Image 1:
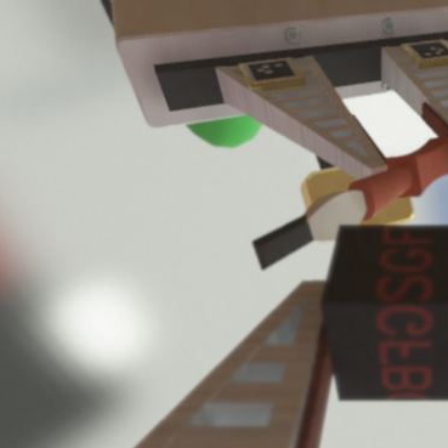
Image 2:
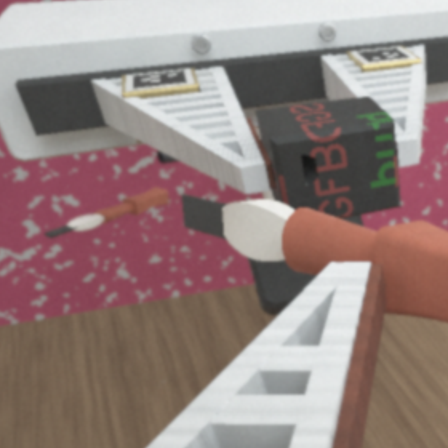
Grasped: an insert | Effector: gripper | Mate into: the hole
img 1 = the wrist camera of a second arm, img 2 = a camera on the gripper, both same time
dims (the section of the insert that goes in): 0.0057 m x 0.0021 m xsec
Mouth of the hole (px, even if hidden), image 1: (386,284)
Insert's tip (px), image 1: (260,256)
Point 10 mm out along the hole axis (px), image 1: (389,248)
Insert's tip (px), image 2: (188,210)
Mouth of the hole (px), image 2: (310,169)
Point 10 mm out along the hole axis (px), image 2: (322,189)
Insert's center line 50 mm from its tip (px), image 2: (403,266)
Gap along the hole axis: 6.5 mm
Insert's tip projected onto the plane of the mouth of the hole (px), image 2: (185,194)
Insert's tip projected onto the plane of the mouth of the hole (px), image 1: (249,280)
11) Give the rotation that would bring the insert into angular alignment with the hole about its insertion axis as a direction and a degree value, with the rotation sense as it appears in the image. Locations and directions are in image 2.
anticlockwise 14 deg
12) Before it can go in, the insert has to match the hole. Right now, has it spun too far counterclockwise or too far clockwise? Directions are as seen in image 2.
clockwise
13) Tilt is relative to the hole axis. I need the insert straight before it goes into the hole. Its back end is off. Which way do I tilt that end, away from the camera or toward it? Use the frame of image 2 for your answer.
Away from the camera.
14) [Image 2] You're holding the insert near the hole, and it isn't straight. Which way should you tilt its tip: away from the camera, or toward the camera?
toward
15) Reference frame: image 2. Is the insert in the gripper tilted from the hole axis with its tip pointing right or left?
Left
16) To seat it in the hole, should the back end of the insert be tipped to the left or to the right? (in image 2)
left
